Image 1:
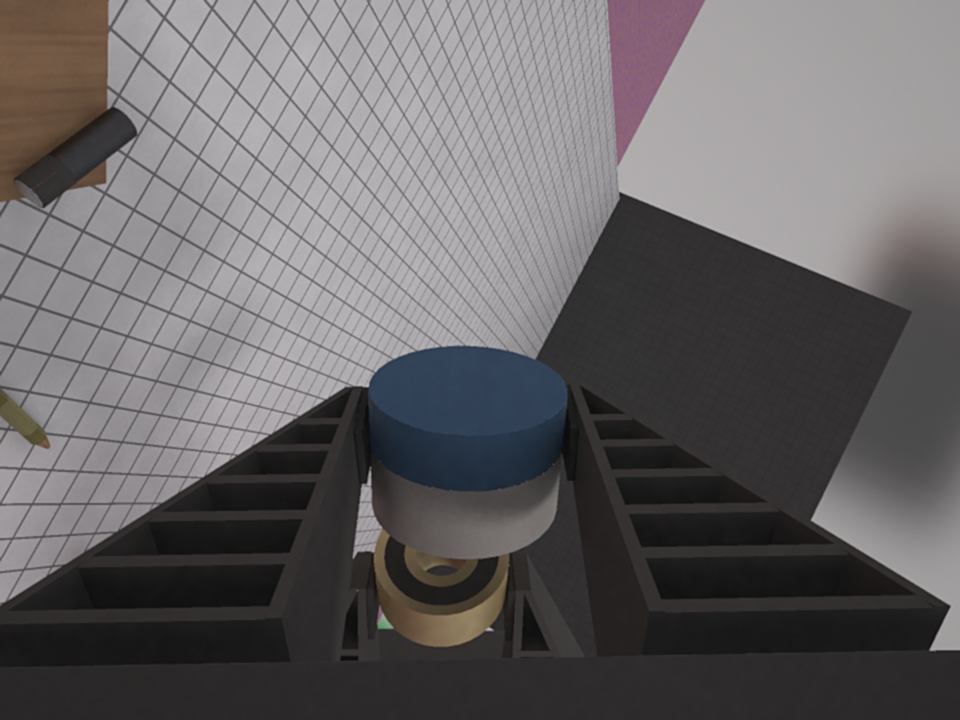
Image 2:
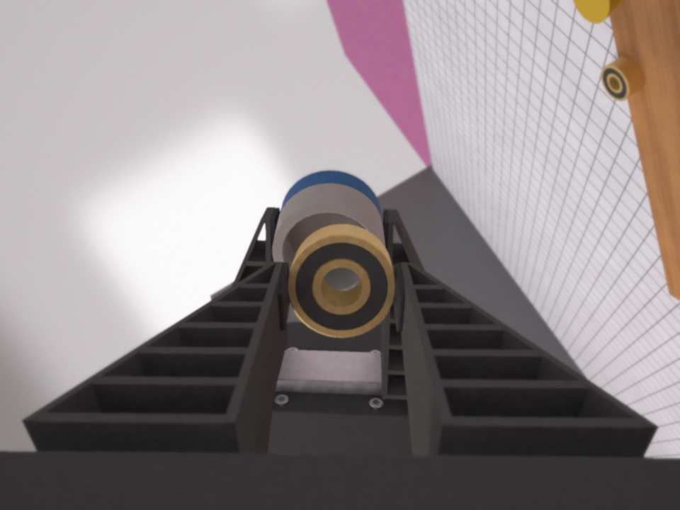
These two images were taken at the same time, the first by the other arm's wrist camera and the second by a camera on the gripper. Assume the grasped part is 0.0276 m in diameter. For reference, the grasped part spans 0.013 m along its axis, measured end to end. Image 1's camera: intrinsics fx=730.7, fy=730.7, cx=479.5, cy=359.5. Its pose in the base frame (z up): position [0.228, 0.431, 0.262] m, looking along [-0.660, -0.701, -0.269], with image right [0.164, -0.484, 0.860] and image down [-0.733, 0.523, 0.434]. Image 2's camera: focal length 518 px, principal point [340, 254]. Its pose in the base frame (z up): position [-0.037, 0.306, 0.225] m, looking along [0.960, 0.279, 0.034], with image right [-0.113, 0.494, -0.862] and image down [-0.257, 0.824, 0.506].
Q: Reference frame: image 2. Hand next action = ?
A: Swing the grasped part's rear end 17° away from the viewer, pivoting on its leading end. Shift the grasped part 0.40 cm to the left and 0.44 cm away from the viewer. Then push it straight in.
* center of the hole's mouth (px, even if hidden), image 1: [464, 498]
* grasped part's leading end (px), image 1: [441, 553]
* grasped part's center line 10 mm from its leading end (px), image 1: [441, 579]
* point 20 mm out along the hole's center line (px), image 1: [461, 580]
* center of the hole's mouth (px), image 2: [329, 253]
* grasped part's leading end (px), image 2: [342, 272]
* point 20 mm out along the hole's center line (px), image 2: [327, 292]
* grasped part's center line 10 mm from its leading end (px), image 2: [341, 284]
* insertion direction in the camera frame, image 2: [0.01, -0.53, 0.84]
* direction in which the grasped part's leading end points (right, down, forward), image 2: [0.02, -0.26, 0.97]
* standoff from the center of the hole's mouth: 1.67 cm
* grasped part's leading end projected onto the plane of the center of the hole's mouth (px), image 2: [342, 241]
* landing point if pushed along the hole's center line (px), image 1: [443, 484]
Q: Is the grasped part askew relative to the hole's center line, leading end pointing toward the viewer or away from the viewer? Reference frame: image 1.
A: toward
